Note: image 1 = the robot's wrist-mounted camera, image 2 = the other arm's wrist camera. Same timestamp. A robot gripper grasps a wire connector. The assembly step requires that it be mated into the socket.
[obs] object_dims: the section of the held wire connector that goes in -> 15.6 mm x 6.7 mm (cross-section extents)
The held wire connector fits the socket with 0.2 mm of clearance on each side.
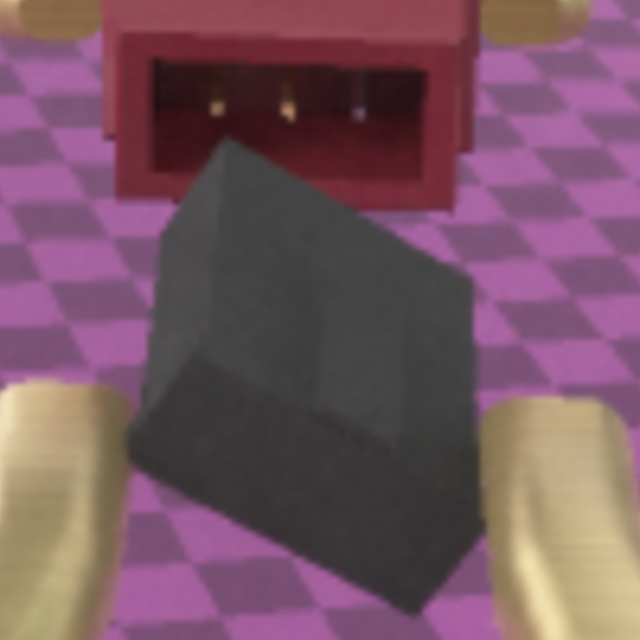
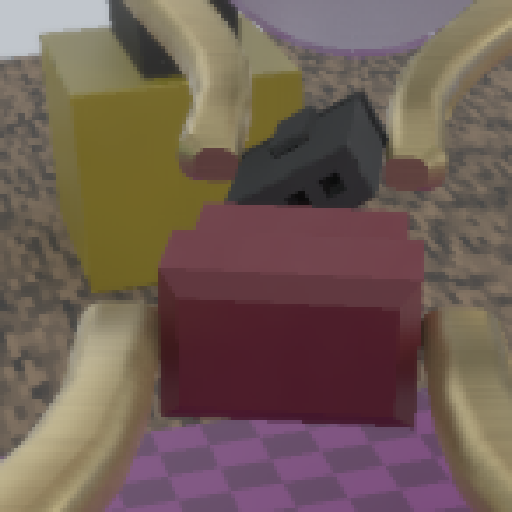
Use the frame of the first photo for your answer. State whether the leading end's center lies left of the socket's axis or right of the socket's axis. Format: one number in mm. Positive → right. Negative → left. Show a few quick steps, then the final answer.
Leading end at (318, 252), socket at (287, 121)
Gap along the axis ≈ 16.8 mm
Pushed straight in, it lands at (320, 123)
Its miss has a component of 32.5 px right
Scale that way ≈ 17.21 px/mm
Offset = 32.5 / 17.21 = 1.9 mm
So: 1.9
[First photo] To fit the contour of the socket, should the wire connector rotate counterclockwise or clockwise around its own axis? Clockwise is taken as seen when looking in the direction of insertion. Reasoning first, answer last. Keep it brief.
Across its leading end, its midline runs from (193, 181) to (439, 321)
Matched to the socket, that would run from (173, 246) to (462, 258)
So it's rolled about 31° clockwise
So: counterclockwise
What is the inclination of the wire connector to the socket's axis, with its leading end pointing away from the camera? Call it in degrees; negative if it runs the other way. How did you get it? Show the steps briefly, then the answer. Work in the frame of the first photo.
If it were straight, the wire connector would be seen about 26° from end-on
It's seen about 29° from end-on
Its rear end leans 29 - 26 = 3° away from the camera, so its leading end points toward the camera
So: -3
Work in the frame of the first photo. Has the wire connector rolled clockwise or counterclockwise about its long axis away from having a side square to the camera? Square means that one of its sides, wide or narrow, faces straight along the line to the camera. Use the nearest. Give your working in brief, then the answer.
Across its leading end, its midline runs from (193, 181) to (439, 321)
Square to the camera, that would run from (173, 245) to (462, 259)
So it's rolled about 30° clockwise
So: clockwise
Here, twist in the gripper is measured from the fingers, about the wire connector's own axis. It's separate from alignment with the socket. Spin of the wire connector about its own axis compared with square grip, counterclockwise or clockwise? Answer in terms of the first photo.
clockwise
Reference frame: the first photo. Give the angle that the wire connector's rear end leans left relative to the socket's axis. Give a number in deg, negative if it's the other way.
1
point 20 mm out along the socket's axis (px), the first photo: (282, 277)
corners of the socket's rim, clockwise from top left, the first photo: (148, 58), (428, 69), (423, 183), (149, 173)
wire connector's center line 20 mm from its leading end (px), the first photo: (309, 451)
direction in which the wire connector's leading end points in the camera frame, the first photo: [-0.02, -0.60, 0.80]
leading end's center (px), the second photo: (298, 202)
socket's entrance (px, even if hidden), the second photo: (305, 259)
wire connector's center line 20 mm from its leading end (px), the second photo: (312, 154)
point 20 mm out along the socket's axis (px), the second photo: (318, 193)
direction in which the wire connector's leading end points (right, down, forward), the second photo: [-0.05, 0.40, -0.91]
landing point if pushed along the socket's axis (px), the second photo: (286, 259)
